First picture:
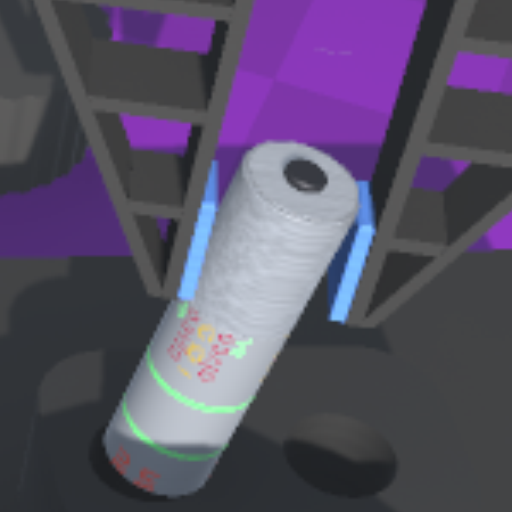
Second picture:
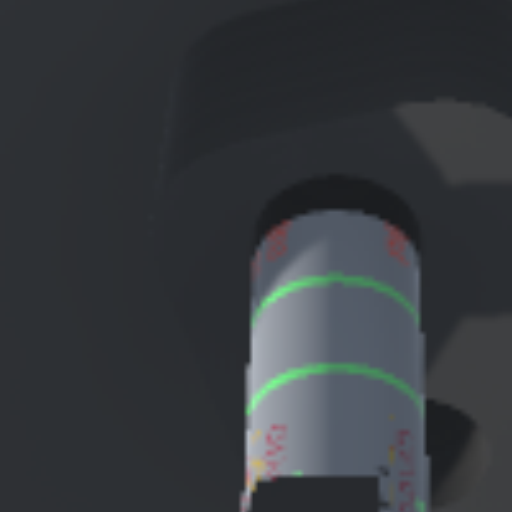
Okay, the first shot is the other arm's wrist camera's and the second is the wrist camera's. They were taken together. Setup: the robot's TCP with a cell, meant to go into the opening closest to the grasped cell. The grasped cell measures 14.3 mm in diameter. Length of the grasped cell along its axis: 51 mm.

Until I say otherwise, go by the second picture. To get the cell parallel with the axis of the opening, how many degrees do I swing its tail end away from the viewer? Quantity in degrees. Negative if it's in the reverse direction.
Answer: -10

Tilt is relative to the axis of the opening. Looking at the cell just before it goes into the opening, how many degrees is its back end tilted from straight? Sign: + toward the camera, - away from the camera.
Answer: -10°

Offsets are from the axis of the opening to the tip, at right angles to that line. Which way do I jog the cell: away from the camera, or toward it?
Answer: toward

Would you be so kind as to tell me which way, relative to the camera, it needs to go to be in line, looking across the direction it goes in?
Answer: Toward the camera

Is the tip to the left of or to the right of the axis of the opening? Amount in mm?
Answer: Left, 0.1 mm

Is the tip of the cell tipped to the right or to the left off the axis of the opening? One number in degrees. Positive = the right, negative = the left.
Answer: -1

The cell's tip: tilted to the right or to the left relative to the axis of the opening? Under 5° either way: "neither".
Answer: neither
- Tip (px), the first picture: [156, 455]
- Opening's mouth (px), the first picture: [145, 459]
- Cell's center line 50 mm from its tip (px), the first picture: [303, 180]
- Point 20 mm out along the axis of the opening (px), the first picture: [172, 352]
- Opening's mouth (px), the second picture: [337, 244]
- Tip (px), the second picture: [336, 264]
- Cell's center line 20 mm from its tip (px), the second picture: [336, 449]
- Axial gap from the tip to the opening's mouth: 1.2 mm
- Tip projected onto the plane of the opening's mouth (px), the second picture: [336, 256]
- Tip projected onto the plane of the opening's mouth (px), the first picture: [154, 461]
